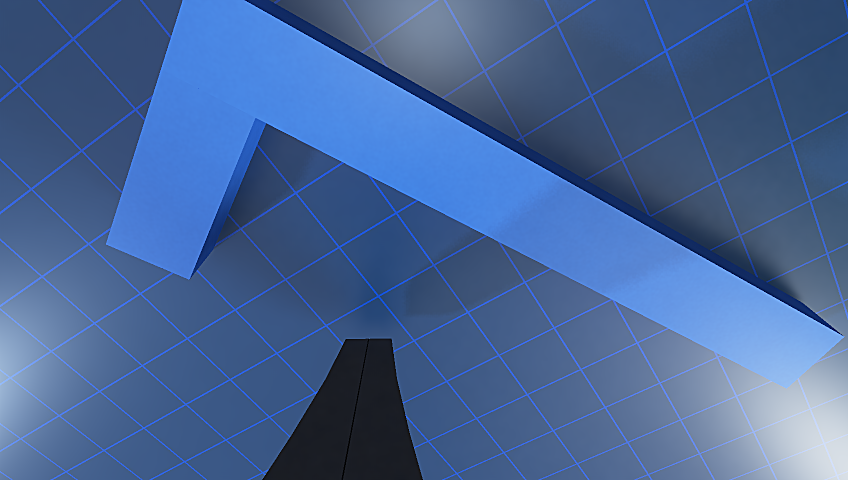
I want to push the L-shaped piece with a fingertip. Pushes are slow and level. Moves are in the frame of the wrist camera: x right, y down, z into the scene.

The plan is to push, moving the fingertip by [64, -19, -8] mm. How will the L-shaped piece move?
It slides, and turns counterclockwise by about 15° (seen from above).
